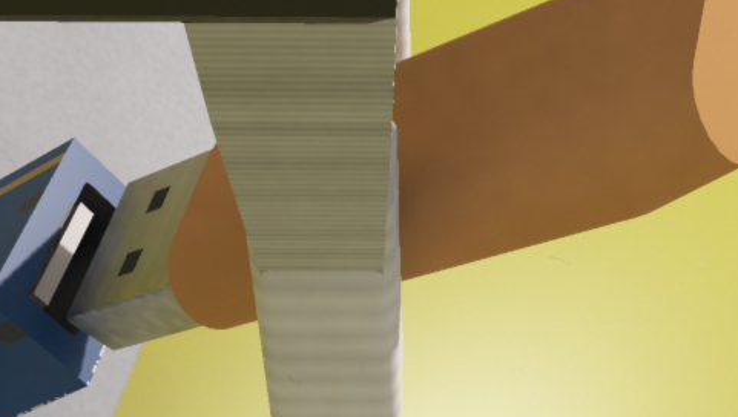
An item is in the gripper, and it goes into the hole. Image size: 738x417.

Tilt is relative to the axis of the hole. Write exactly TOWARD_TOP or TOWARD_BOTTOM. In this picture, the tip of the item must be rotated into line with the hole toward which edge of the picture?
TOWARD_BOTTOM
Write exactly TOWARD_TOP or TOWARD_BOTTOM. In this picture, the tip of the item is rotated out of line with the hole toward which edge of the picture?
TOWARD_TOP
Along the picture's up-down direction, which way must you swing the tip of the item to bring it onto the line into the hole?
Downward
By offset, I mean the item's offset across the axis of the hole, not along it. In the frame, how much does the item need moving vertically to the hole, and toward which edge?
1.8 mm, toward the top edge
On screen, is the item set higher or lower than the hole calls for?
lower
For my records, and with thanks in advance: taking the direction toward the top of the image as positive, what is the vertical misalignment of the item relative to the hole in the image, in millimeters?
-1.8 mm
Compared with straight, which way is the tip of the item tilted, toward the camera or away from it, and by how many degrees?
Away from the camera, 12°
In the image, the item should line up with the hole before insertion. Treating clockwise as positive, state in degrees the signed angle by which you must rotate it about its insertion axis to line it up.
+7°
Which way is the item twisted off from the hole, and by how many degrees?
Counterclockwise, 7°
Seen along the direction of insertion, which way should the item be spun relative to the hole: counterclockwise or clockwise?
It should be spun clockwise.
